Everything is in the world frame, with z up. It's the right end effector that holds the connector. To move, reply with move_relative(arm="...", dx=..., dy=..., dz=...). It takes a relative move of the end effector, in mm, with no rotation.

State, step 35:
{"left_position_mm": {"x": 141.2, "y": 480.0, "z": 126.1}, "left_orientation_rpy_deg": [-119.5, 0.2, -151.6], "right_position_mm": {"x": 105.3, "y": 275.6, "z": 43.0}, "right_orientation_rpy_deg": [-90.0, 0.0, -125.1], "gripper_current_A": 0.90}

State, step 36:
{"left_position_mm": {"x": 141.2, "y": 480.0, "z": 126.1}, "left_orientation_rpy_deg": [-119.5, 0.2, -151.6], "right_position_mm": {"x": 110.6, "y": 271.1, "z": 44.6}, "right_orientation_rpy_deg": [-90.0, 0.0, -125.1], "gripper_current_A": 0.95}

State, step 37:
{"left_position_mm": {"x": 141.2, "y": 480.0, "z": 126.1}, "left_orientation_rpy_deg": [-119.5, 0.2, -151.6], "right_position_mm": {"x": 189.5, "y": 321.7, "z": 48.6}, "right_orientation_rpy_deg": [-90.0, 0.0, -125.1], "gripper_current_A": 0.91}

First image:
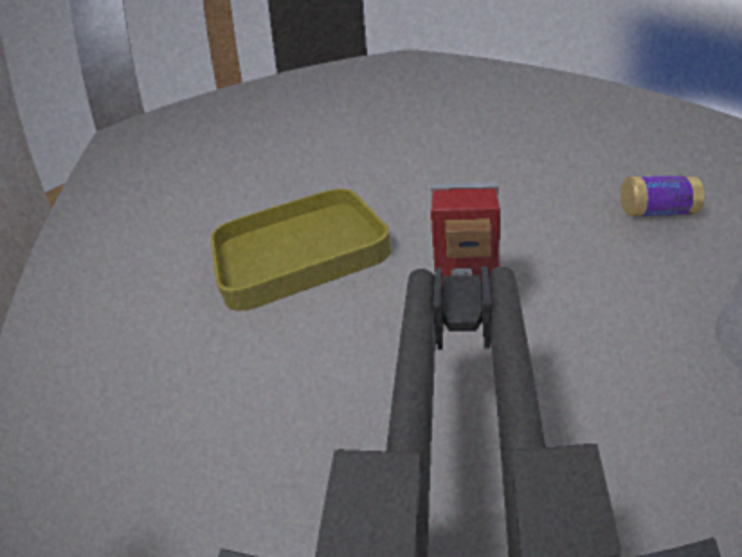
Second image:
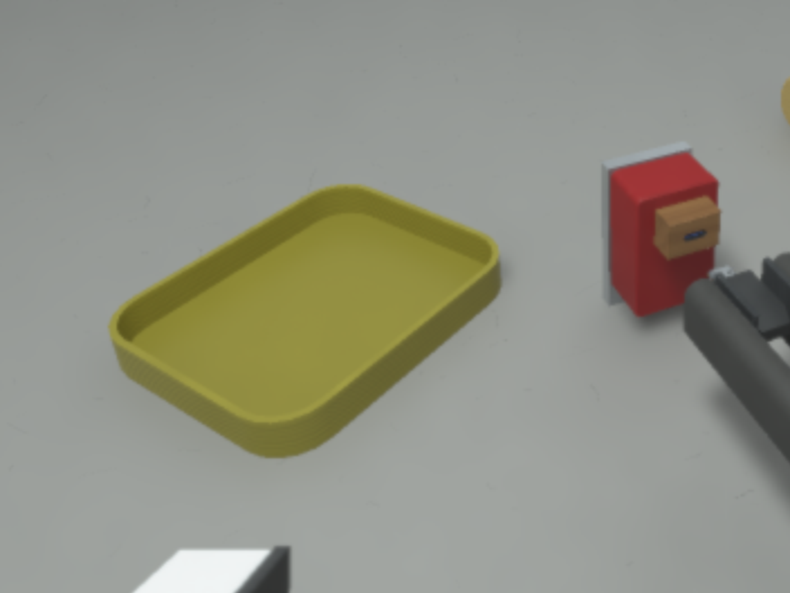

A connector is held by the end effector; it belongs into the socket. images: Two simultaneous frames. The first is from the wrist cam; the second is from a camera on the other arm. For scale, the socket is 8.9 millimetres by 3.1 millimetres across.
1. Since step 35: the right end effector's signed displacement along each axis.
{"x": 84.2, "y": 46.1, "z": 5.6}
